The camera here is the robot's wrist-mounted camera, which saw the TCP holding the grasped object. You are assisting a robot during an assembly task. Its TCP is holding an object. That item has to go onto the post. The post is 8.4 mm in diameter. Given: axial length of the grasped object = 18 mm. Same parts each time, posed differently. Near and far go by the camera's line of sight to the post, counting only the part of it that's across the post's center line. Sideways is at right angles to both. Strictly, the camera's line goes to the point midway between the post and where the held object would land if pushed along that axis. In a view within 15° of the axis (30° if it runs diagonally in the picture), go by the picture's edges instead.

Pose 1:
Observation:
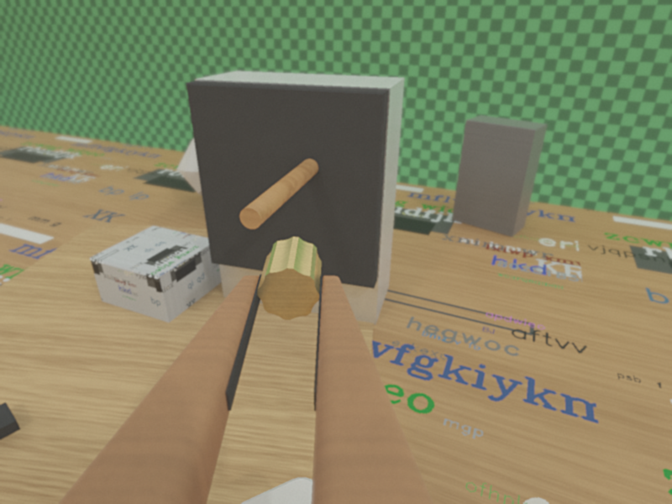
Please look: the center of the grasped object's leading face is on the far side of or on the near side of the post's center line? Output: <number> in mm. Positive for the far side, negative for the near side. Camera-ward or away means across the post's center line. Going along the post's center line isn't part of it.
-22
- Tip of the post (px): (250,218)
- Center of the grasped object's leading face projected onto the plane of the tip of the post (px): (326,219)

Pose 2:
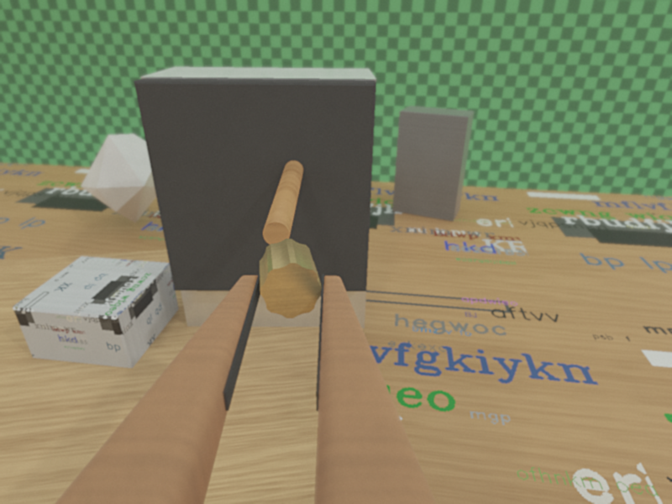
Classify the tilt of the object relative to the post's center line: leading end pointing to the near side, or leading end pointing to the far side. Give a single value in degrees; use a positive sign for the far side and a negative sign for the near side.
8
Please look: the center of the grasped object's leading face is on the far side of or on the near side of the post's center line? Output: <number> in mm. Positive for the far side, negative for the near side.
1
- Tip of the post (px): (276,234)
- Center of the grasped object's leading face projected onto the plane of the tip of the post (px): (291,241)

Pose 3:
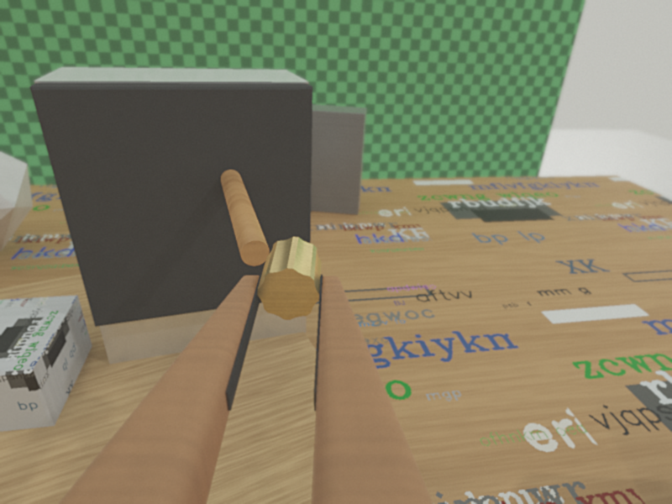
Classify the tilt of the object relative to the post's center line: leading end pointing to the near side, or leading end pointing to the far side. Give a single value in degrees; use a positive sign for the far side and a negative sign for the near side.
6
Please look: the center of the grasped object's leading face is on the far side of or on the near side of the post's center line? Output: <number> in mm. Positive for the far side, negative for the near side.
3
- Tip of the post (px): (255,253)
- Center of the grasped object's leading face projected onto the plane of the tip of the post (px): (288,249)

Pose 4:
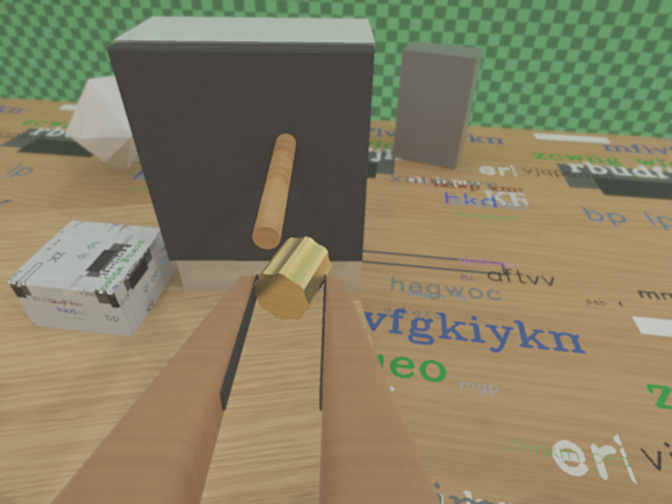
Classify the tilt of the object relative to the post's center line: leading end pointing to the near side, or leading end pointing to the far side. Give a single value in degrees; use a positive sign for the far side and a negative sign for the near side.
0
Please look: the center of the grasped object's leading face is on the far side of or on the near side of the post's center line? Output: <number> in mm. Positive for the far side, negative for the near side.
-2
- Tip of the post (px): (266,238)
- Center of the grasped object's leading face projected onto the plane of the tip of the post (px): (308,237)

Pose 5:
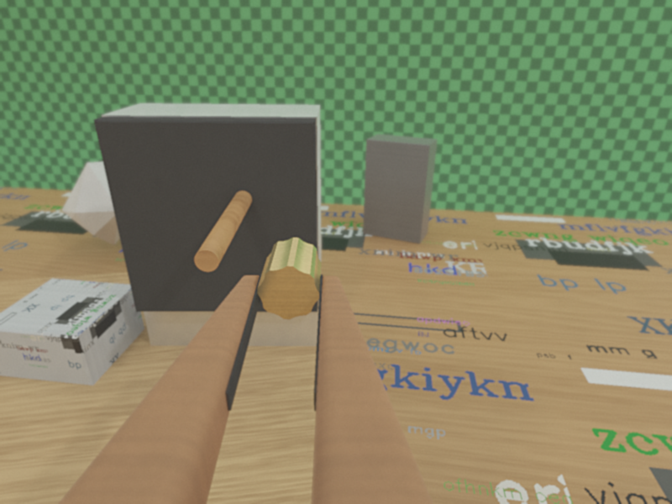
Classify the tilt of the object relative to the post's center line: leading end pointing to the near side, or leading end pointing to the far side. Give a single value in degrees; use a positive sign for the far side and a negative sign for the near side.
0
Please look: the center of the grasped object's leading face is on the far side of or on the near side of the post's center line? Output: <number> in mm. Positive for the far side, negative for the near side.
-24
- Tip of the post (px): (206,261)
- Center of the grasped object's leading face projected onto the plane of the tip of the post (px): (300,230)

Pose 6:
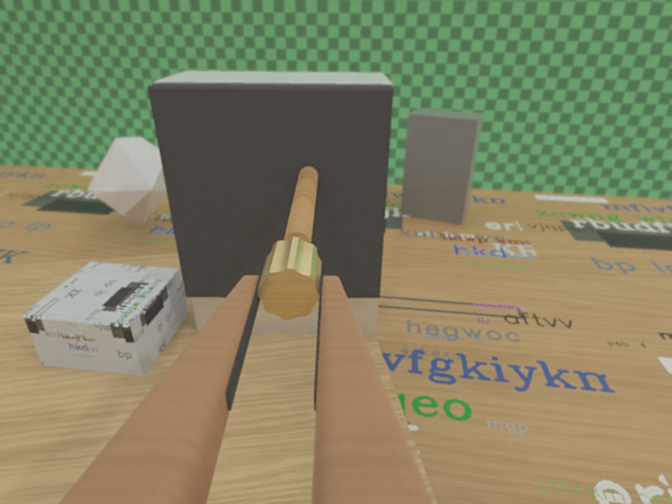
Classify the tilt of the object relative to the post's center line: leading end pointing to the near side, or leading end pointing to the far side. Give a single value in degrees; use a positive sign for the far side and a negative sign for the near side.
0
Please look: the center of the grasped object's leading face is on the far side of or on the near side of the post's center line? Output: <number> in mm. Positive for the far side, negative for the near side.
0
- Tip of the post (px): (297,244)
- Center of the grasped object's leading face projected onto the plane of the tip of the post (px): (297,244)

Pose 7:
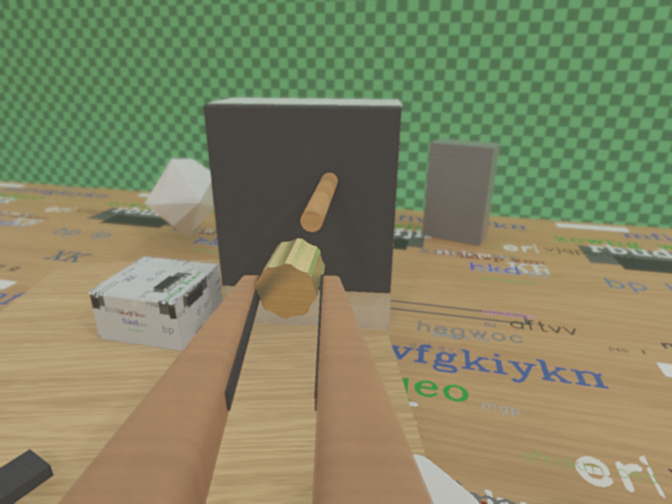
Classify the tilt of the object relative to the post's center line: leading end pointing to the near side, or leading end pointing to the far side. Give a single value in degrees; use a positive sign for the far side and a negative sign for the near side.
0
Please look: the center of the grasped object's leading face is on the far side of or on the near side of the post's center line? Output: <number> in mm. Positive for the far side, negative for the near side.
-3
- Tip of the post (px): (311,221)
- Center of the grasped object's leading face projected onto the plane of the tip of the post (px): (317,216)

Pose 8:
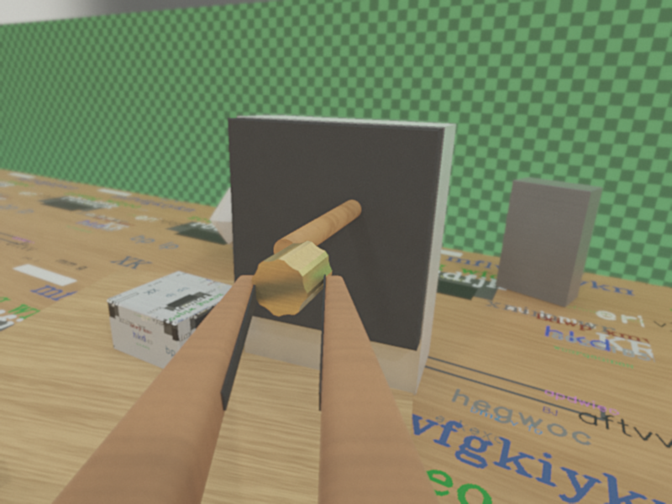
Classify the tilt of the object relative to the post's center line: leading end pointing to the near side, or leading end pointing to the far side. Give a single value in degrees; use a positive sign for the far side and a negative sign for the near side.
0
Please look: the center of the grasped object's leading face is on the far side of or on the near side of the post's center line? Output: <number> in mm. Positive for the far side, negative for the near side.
-9
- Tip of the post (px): (285,251)
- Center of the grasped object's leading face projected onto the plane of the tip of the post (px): (319,256)
